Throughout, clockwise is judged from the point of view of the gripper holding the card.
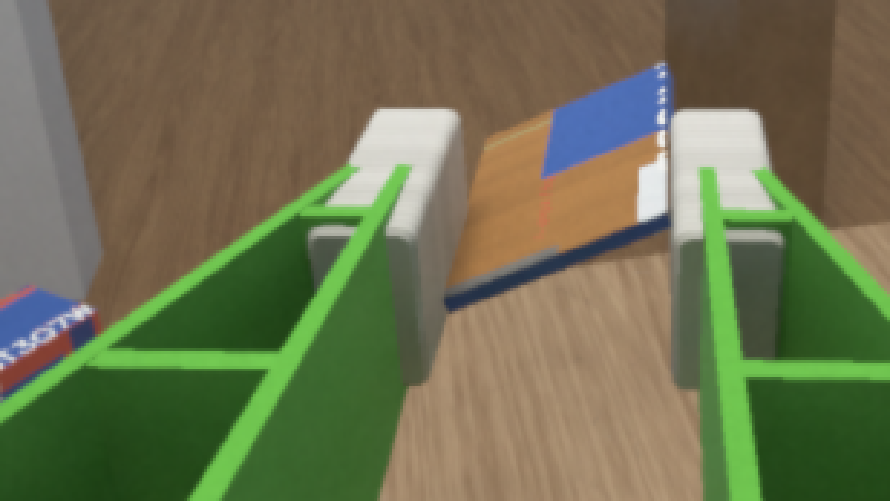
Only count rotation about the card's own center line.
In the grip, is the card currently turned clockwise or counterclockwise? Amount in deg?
counterclockwise, 25°
